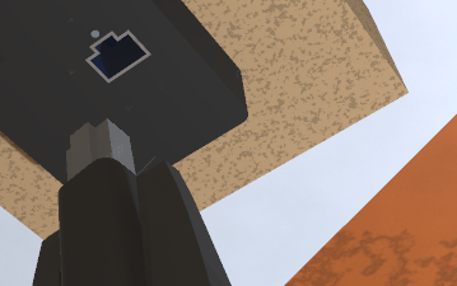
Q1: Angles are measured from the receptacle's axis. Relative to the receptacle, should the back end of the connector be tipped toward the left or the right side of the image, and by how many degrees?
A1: Toward the left side, 7 degrees

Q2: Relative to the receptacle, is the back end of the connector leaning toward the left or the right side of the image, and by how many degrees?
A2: Toward the right side, 7 degrees

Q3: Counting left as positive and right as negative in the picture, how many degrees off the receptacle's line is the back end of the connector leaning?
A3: -7°

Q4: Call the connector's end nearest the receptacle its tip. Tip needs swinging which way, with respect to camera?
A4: Toward the camera.

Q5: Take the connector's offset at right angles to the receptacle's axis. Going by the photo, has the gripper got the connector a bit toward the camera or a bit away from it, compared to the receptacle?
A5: A bit toward the camera, 1.6 mm.

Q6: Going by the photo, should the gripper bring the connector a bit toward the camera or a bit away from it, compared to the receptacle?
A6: A bit away from the camera, 1.6 mm.

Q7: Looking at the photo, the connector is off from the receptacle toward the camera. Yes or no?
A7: Yes

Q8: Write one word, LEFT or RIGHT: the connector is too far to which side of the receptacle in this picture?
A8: LEFT
